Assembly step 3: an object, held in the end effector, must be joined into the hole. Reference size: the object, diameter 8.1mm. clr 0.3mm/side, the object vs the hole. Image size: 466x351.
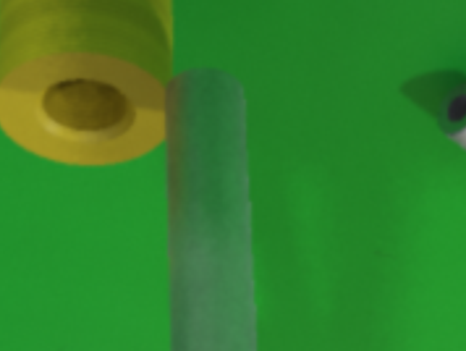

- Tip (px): (204, 94)
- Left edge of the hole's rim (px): (41, 111)
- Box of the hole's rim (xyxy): [42, 84, 127, 138]
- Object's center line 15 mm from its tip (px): (208, 217)
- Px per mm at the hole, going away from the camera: 6.1
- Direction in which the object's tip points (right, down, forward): [-0.06, -0.92, 0.38]
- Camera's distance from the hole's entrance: 14.7 cm
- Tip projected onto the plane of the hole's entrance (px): (204, 92)
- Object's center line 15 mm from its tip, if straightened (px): (207, 221)
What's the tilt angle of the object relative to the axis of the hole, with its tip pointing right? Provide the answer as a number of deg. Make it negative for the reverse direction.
0
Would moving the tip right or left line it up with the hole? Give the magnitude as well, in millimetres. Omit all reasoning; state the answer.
12 mm left
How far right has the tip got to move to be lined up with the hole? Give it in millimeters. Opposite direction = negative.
-12
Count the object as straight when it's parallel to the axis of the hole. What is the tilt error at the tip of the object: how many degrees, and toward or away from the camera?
2° away from the camera
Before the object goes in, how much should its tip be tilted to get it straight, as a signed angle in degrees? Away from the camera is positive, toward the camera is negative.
-2°
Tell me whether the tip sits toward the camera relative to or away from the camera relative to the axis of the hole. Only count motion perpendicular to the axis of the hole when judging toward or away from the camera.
Toward
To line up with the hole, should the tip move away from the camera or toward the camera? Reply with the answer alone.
Away
